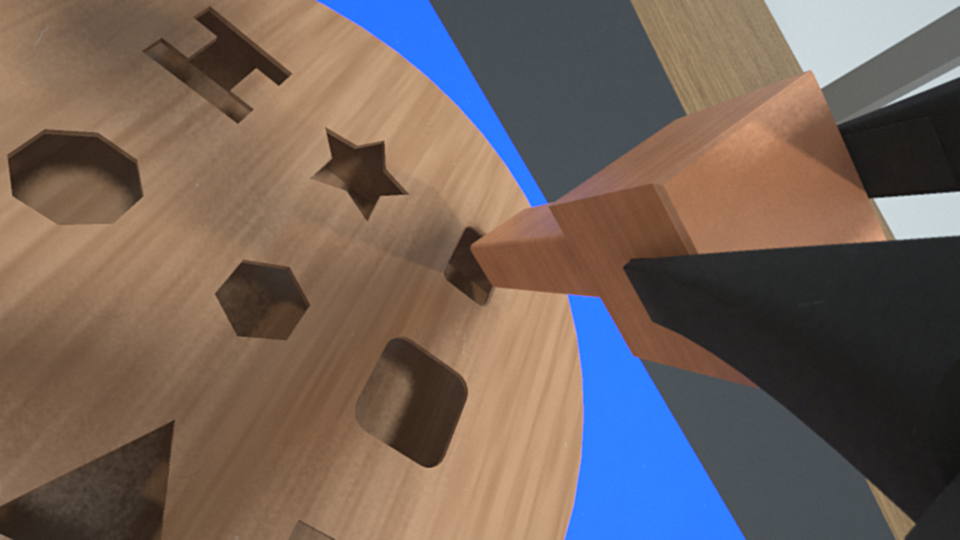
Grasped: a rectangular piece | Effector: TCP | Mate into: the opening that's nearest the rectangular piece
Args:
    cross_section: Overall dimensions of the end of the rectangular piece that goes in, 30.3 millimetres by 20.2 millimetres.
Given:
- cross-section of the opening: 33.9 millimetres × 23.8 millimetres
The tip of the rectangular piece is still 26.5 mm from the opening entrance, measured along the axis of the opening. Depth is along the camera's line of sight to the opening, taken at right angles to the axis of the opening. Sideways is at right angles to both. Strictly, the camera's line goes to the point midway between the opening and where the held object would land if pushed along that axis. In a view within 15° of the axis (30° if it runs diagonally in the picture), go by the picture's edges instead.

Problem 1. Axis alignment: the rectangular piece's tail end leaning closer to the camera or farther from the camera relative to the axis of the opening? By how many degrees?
Closer, 27 degrees

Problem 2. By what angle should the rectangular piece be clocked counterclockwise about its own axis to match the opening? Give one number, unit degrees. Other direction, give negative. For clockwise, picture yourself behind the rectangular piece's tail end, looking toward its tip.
+21

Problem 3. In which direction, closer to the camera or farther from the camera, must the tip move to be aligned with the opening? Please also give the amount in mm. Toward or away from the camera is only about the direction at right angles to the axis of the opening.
Farther, 5.1 mm

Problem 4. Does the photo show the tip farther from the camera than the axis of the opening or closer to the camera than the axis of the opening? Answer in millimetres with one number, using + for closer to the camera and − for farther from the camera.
+5.1

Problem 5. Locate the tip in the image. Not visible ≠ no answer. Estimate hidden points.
[510, 247]

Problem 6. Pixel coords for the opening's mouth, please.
[477, 263]

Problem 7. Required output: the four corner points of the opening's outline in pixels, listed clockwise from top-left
[469, 221], [507, 253], [485, 307], [442, 275]

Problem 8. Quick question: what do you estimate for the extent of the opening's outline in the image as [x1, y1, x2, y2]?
[442, 221, 507, 307]

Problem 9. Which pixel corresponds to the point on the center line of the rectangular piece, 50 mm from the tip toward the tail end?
[572, 242]

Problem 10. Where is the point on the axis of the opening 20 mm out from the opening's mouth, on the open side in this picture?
[504, 245]

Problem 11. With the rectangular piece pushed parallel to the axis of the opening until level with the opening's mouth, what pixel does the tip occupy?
[472, 272]
